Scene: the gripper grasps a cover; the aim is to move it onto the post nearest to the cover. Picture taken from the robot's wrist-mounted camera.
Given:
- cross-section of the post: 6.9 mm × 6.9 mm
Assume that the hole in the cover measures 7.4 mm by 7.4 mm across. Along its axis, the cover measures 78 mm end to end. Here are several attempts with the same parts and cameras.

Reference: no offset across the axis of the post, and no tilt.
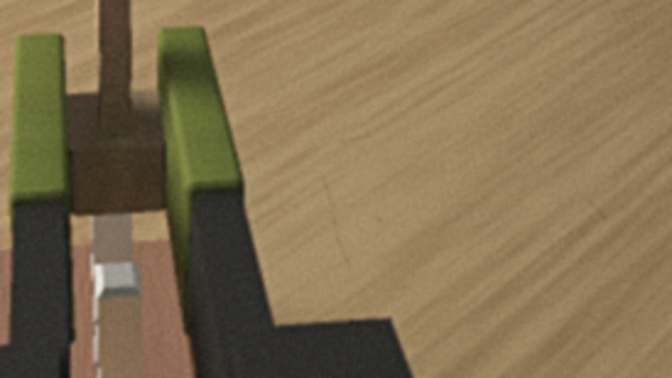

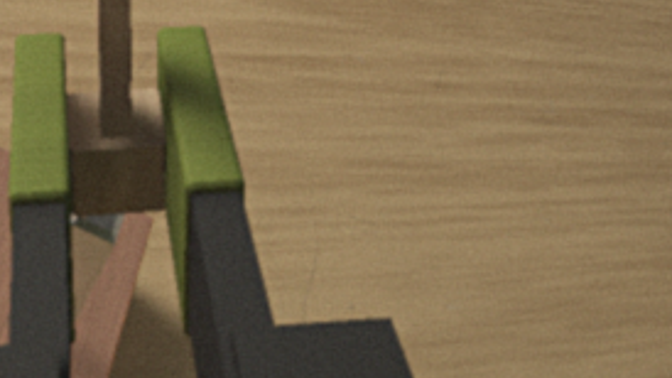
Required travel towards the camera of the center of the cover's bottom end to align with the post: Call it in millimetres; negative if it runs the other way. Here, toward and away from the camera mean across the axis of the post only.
0.2
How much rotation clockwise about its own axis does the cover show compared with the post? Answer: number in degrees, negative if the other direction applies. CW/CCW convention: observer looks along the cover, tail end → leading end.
-16.8
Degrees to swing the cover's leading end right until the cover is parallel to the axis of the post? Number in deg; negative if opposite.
-21.2
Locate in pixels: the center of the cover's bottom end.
(116, 184)

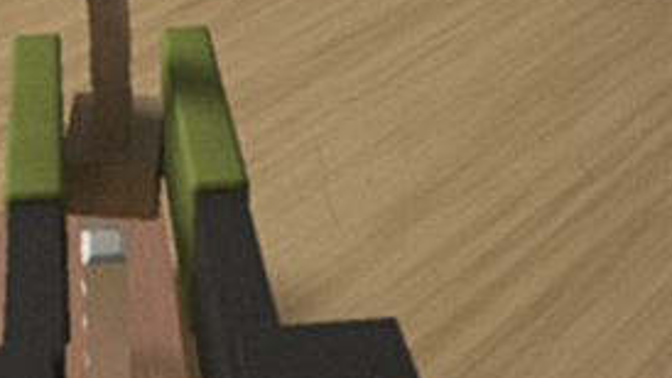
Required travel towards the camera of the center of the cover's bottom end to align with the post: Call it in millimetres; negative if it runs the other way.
-0.1
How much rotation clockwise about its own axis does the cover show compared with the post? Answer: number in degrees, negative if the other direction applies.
10.0
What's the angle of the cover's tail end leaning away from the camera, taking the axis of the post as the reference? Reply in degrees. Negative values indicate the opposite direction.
-6.9
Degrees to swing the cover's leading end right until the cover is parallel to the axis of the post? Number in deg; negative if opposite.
-1.3
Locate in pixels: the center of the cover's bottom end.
(116, 183)

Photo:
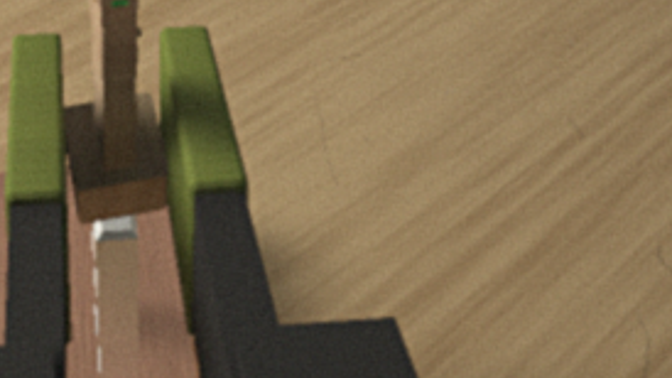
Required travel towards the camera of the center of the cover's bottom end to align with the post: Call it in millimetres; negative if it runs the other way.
-3.6
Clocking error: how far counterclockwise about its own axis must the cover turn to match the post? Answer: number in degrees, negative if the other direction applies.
-6.6
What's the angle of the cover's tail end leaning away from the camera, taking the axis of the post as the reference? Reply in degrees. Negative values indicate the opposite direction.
-19.0
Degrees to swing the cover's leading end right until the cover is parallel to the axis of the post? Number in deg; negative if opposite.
0.1
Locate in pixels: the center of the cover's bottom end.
(115, 176)

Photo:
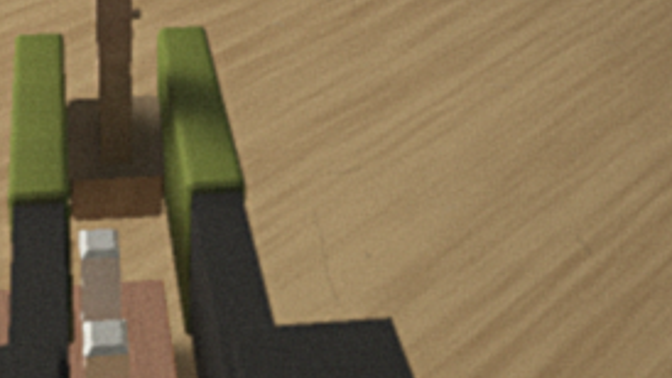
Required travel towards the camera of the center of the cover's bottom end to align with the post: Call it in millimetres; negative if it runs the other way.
4.4
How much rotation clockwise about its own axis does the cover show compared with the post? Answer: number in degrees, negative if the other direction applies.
0.9
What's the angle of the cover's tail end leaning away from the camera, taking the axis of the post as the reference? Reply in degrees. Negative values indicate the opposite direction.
-20.3
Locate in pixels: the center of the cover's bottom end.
(115, 179)
